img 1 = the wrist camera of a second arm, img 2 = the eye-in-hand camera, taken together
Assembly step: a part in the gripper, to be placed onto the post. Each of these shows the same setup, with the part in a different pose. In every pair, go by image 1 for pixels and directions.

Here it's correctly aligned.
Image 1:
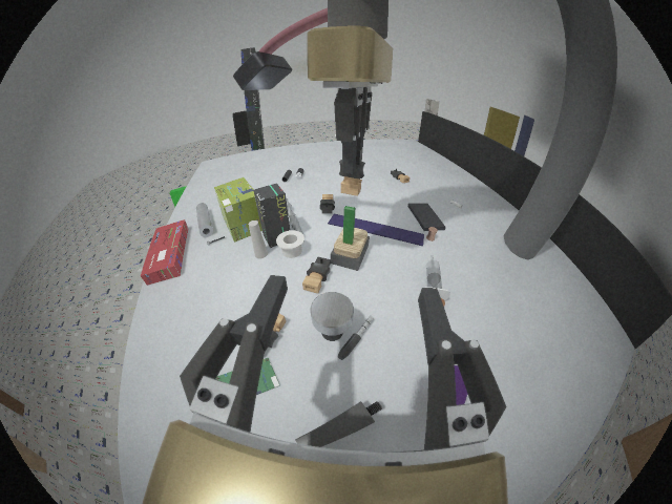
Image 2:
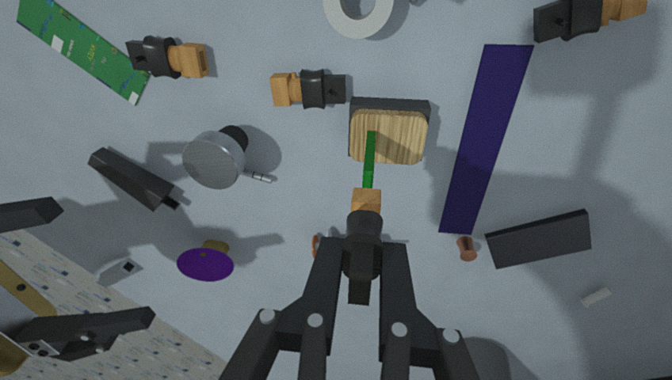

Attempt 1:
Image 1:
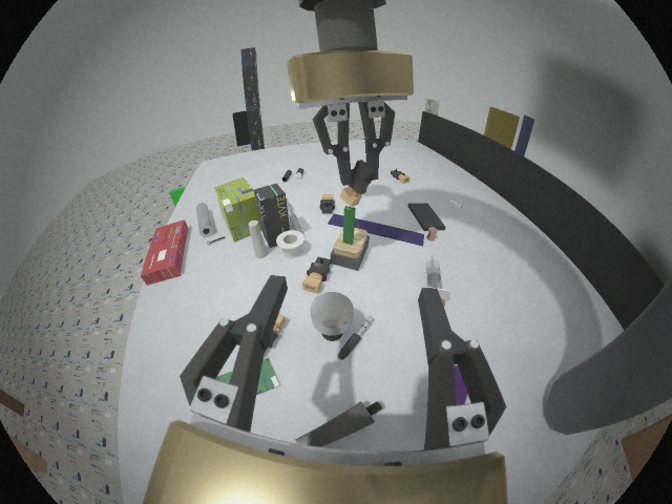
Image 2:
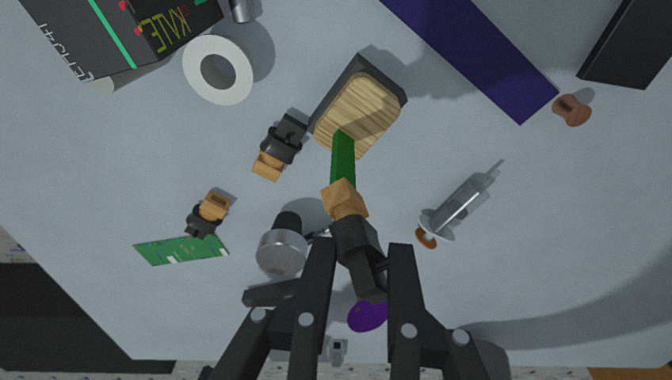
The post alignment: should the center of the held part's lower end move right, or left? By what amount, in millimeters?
Right, 1.7 mm
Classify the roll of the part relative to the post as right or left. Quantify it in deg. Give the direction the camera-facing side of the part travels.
Left, 24°
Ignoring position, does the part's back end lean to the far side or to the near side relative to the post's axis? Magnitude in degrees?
Near side, 6°
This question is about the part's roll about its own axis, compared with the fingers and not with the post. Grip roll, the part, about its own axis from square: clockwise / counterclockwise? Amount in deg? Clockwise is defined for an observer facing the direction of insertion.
Counterclockwise, 27°
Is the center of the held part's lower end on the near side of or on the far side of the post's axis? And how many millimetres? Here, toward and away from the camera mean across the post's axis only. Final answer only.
Far side, 3.5 mm

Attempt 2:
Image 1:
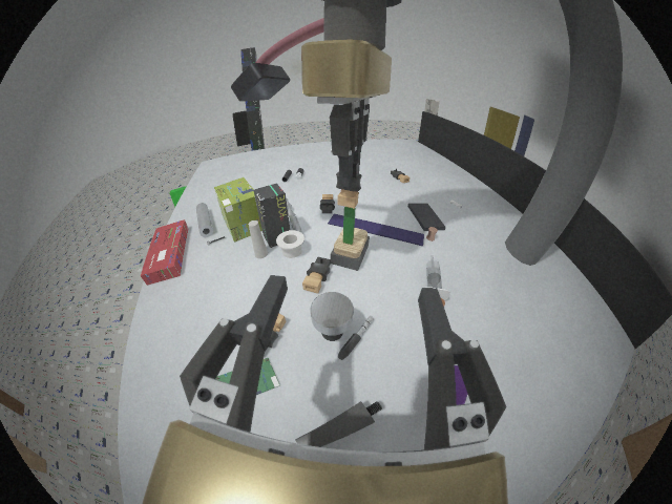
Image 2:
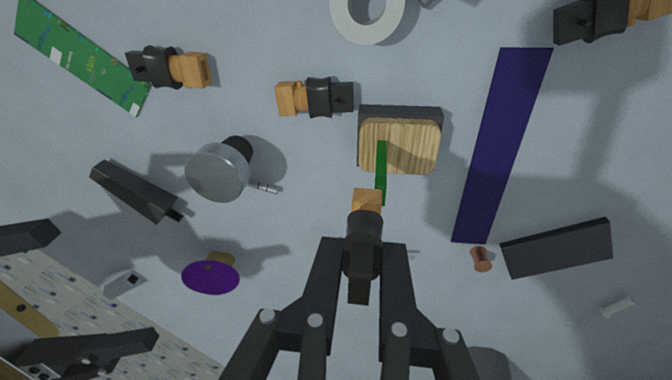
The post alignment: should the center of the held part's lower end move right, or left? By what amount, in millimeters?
Right, 2.5 mm
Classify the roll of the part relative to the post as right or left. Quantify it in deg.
Left, 1°
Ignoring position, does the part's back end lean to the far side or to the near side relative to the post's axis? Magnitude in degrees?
0°
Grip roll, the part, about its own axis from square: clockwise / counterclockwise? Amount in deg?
0°
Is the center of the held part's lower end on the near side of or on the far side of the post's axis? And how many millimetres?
Near side, 6.1 mm
